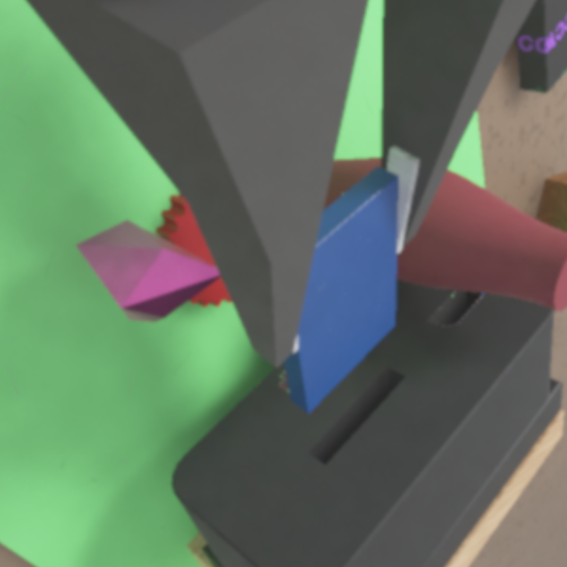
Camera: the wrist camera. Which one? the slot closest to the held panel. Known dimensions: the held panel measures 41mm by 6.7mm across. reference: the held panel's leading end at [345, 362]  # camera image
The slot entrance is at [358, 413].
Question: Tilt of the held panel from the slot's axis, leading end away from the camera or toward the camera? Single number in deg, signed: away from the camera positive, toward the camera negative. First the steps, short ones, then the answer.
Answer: If it were straight, the held panel would be seen about 42° from end-on
It's seen about 36° from end-on
Its back end leans 42 - 36 = 6° toward the camera, so its leading end points away from the camera
=> +6
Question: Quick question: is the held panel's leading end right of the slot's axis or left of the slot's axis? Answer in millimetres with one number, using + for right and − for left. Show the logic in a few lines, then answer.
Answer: Leading end at [345, 362], slot at [358, 413]
Gap along the axis ≈ 26.2 mm
Pushed straight in, it lands at [358, 414]
Its miss has a component of 0.4 px right
Scale that way ≈ 3.04 px/mm
Offset = 0.4 / 3.04 = 0.1 mm
=> +0.1
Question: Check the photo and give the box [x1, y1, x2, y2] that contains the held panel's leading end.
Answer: [291, 315, 395, 414]
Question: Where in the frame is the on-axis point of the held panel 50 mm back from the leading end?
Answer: [336, 243]
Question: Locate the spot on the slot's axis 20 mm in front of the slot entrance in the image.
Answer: [348, 374]
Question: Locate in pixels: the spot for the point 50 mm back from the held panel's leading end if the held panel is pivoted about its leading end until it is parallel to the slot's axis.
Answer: [311, 233]
